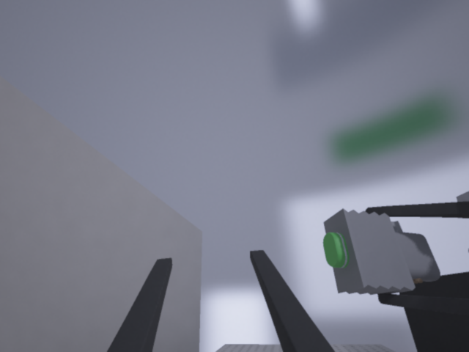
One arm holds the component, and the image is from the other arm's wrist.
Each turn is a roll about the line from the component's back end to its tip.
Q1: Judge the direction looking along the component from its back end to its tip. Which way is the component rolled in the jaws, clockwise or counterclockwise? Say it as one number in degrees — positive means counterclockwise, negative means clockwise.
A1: -11.7
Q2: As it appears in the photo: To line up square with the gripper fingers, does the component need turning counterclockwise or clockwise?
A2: clockwise
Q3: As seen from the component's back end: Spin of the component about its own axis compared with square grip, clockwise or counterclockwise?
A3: clockwise
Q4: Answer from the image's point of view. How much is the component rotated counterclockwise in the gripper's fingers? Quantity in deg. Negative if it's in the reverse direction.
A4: 11.7
